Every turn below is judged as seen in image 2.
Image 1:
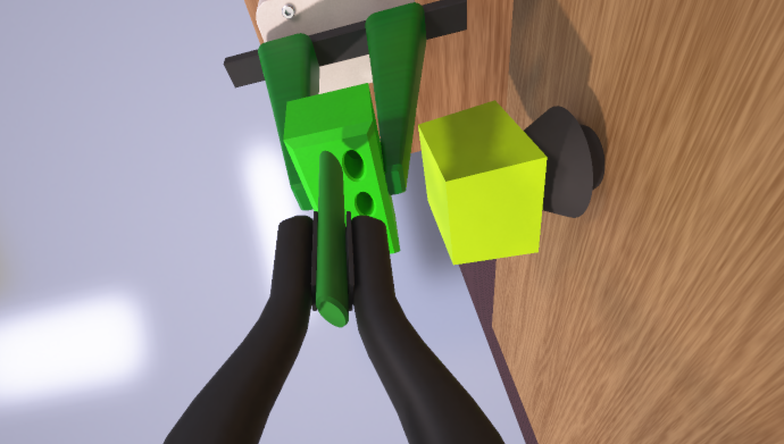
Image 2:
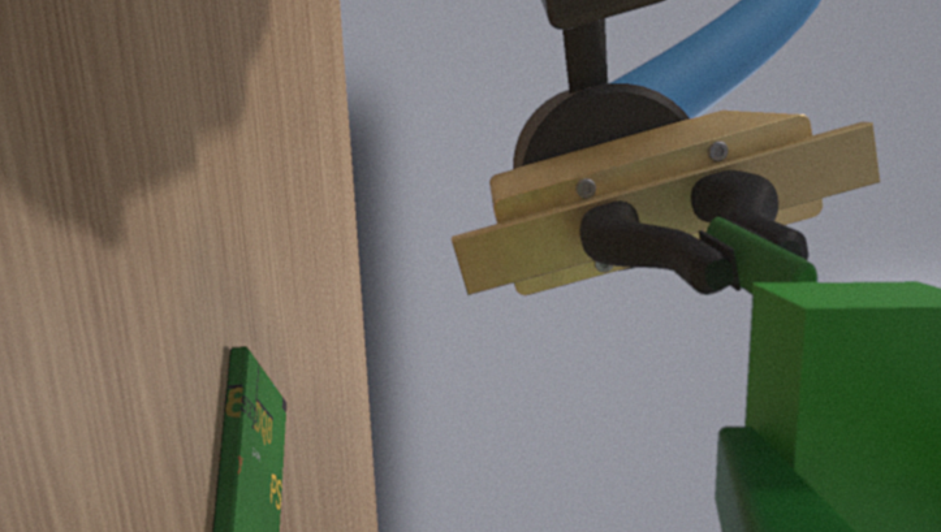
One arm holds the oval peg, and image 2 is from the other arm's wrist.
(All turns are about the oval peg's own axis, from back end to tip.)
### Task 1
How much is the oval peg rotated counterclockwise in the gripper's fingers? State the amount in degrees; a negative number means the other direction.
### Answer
-22

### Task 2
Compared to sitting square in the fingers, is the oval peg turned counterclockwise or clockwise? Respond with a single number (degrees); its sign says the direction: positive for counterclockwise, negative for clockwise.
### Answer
-22
